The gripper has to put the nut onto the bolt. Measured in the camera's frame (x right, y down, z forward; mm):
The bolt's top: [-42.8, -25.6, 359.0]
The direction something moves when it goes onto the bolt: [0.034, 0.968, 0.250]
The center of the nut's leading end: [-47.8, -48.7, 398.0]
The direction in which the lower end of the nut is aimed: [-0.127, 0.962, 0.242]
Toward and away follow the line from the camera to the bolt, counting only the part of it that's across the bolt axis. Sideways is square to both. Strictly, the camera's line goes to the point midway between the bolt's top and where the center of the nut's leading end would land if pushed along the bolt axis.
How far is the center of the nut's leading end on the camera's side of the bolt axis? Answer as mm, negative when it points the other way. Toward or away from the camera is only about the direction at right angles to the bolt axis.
-43.8

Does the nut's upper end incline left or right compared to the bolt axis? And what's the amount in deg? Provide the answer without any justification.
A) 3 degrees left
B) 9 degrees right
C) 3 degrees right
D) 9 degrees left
B

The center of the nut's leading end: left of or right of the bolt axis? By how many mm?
Right, 0.9 mm
